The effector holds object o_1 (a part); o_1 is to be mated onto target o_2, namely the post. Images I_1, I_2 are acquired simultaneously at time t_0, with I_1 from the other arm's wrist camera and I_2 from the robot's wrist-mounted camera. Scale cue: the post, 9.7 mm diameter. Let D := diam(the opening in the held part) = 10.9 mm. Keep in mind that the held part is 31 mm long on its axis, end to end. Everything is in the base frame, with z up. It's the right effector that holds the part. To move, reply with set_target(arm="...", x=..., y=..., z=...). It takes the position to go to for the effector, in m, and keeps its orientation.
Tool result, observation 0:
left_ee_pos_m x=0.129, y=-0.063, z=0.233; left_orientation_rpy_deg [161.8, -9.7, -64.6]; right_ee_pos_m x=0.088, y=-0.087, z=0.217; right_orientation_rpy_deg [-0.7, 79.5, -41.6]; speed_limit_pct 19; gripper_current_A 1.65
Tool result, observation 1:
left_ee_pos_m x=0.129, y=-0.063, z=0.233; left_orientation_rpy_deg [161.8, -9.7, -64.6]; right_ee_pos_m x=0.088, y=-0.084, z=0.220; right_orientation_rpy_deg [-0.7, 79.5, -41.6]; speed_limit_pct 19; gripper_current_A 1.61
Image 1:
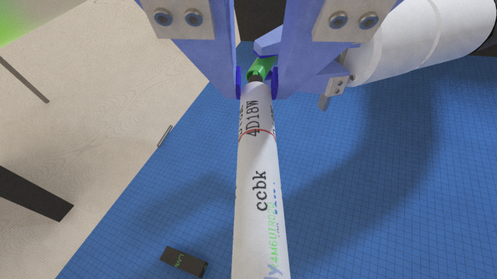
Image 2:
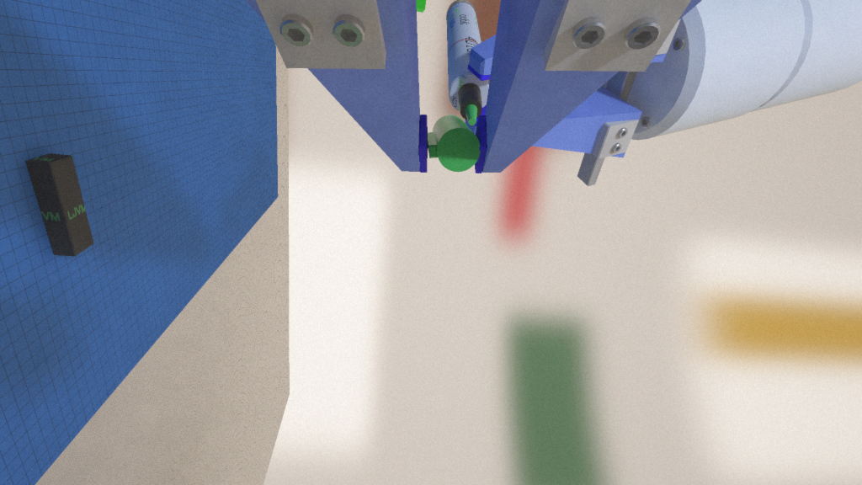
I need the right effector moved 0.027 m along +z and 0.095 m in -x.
set_target(arm="right", x=-0.007, y=-0.084, z=0.247)
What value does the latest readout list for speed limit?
19%
